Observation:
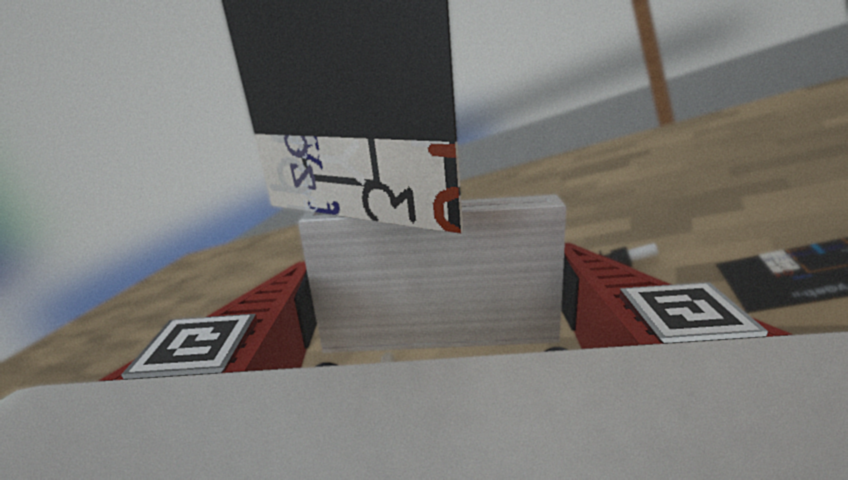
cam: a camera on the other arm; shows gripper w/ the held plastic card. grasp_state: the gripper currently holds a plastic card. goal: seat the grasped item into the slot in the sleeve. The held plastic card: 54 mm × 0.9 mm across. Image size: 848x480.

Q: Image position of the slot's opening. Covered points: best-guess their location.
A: [430, 206]
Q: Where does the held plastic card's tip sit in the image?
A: [355, 217]
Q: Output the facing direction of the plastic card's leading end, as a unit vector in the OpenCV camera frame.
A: [0.09, 0.90, 0.42]
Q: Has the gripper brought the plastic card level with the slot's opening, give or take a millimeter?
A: yes
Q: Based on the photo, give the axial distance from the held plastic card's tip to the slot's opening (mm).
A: 0.2 mm
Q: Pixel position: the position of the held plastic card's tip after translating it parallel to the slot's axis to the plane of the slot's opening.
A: [355, 218]
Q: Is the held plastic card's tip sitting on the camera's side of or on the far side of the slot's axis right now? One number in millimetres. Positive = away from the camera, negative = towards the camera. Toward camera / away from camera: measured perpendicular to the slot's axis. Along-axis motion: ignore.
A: -3.2
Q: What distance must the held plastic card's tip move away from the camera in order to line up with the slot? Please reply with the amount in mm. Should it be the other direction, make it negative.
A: 3.2
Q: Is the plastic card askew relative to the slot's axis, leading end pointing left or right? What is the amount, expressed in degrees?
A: right, 1.4°
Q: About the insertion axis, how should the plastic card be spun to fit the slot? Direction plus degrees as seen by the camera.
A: CCW 28.9°
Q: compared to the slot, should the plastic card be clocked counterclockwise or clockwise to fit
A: counterclockwise
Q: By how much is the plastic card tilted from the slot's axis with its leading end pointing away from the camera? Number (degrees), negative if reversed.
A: 2.3
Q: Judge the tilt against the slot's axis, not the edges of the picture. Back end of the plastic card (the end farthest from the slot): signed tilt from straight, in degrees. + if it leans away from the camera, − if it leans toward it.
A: -2.3°
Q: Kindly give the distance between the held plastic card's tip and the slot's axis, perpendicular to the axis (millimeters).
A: 17.7 mm
